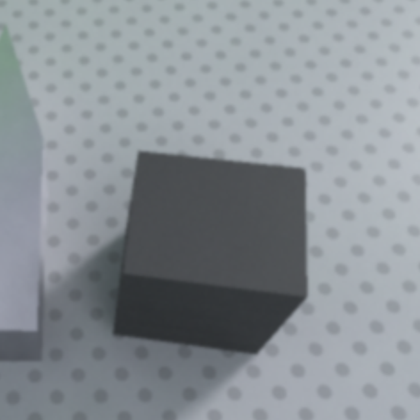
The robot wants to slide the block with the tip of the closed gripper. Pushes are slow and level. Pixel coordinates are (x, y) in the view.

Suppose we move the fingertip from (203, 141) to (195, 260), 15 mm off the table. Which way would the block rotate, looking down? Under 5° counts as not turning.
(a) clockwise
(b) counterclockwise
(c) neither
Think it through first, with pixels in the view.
In the view, it goes mostly down.
The center of mass is at (200, 258). Projected to the push's height, it's at (195, 271).
The push's line passes through the center of mass.
Pushing down, through the center of mass, slides it with almost no turn.
Answer: c
